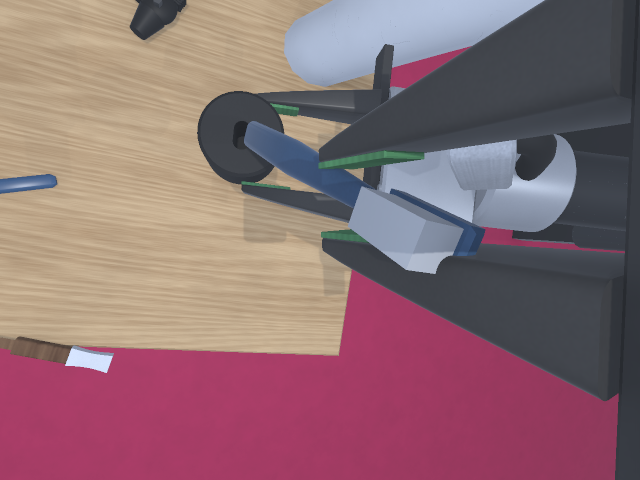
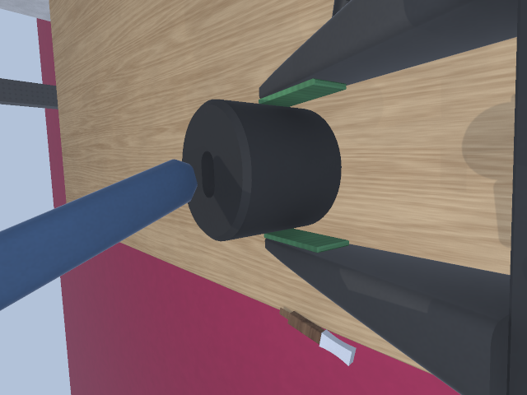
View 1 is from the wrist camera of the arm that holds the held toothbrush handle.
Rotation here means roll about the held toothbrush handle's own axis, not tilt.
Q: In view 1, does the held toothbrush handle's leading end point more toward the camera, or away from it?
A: Away
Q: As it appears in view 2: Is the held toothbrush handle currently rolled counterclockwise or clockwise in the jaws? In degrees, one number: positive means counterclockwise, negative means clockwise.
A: -14
